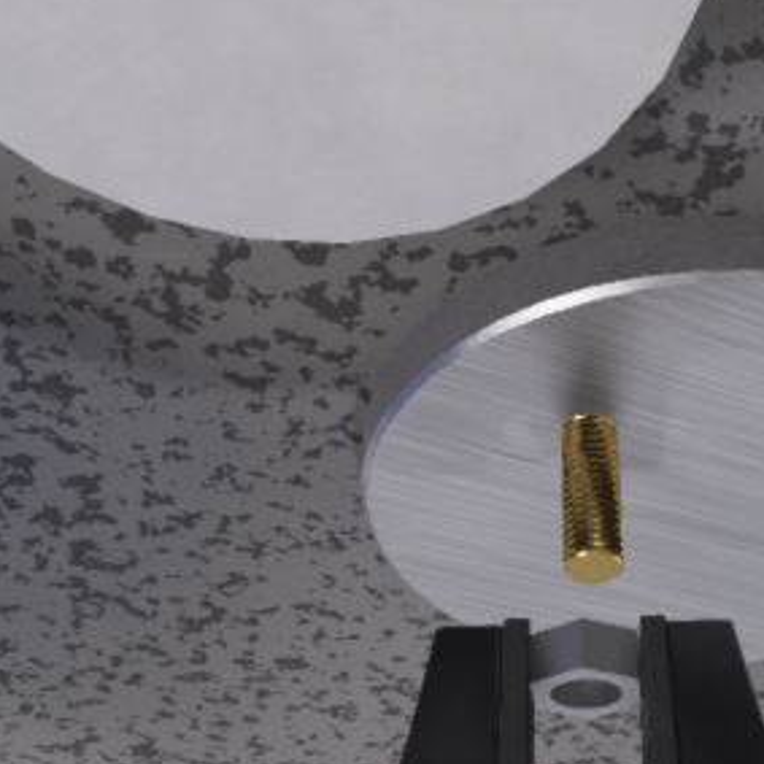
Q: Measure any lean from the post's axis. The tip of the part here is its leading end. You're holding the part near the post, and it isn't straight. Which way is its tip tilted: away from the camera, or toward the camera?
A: toward
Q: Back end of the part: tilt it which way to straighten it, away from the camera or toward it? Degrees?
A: Toward the camera, 3°
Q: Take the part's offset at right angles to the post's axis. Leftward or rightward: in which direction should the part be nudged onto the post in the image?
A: Rightward
